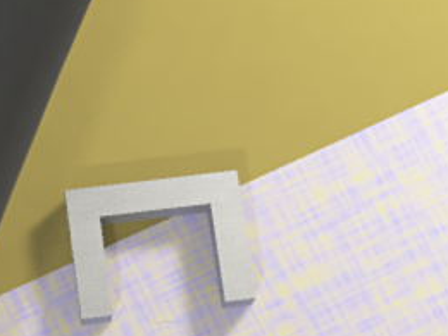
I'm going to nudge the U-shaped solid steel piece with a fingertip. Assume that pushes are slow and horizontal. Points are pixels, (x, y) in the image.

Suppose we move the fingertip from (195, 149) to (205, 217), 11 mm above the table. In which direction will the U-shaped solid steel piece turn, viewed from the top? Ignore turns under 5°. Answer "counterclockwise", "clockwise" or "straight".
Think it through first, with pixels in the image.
In the image, it goes mostly down.
The center of mass is at (156, 233).
The push's line passes right of the center of mass.
Pushing down, right of the center of mass, turns it clockwise.
Answer: clockwise
